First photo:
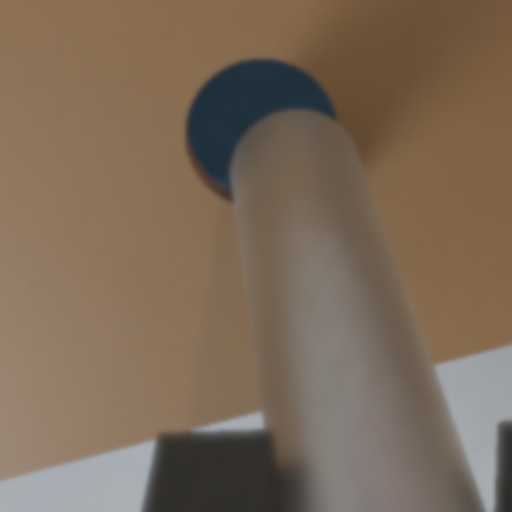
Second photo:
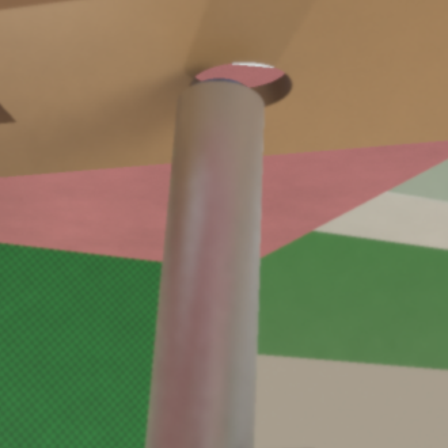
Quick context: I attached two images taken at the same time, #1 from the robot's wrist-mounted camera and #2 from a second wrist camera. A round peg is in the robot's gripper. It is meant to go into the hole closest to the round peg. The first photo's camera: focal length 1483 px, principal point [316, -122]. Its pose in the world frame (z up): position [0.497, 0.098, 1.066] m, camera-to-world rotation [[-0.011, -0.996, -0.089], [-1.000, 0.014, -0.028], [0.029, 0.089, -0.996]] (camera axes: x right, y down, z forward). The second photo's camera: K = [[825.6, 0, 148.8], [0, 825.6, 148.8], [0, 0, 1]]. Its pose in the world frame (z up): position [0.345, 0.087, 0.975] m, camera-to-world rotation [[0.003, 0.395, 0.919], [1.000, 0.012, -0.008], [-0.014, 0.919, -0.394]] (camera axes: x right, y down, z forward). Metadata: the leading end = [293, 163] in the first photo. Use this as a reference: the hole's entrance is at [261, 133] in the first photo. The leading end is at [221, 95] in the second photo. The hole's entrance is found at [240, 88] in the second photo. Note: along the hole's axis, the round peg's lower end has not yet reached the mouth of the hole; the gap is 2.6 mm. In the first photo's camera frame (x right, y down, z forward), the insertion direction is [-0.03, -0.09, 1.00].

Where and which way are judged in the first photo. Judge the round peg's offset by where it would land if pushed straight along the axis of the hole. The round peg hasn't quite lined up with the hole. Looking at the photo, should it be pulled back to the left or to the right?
It should be pulled back to the left.
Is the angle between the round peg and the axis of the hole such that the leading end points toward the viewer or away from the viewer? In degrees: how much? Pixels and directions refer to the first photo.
6° toward
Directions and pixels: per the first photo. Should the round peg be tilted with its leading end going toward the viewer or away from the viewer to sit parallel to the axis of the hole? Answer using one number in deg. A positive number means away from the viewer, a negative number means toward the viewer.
6
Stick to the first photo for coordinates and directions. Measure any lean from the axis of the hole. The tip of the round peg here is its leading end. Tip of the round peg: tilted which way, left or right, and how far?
5° to the left
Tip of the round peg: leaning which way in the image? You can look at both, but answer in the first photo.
Left
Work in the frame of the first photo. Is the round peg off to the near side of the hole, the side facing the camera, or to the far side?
far
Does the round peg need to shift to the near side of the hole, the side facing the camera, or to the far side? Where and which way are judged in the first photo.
near
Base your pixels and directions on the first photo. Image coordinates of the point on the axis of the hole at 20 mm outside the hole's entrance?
[259, 192]
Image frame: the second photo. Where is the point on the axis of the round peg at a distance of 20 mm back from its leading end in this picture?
[213, 216]
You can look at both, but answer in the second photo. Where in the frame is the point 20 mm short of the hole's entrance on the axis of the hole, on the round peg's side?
[244, 211]
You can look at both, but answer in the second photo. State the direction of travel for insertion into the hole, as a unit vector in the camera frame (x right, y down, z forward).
[0.01, -0.92, 0.39]
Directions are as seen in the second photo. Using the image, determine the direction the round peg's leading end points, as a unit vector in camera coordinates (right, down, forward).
[0.09, -0.87, 0.49]
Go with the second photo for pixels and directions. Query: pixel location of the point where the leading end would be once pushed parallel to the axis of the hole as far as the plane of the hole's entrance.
[220, 80]
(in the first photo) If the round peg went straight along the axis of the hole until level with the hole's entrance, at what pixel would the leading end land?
[293, 156]
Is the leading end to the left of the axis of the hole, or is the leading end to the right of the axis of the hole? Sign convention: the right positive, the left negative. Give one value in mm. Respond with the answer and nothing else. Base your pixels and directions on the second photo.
-3.0
